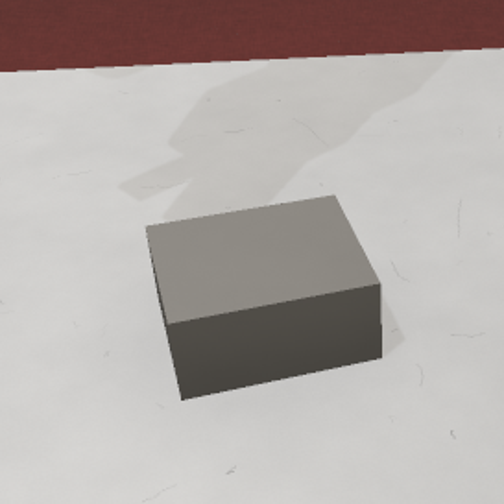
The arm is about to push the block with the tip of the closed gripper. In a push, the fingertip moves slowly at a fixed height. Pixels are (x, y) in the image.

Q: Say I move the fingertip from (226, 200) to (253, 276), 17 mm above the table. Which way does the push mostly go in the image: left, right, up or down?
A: down

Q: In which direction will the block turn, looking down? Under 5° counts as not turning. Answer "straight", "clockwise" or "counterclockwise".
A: straight
